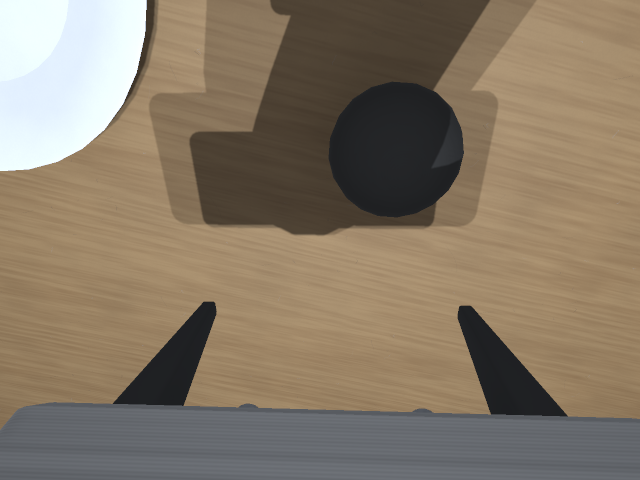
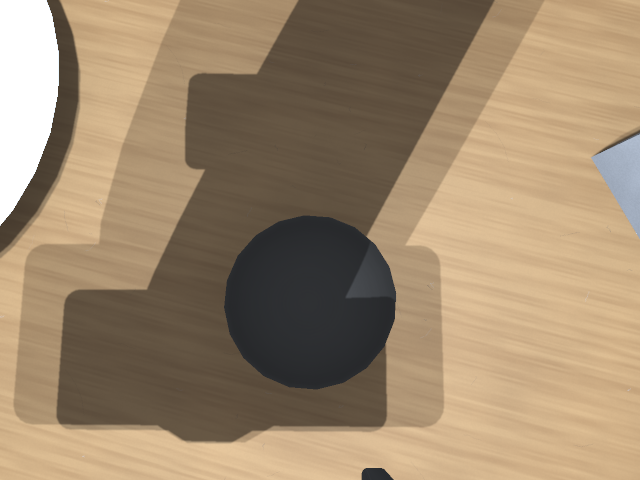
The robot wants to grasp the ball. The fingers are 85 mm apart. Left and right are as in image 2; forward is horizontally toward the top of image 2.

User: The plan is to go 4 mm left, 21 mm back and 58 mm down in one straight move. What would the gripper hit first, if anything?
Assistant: Nothing
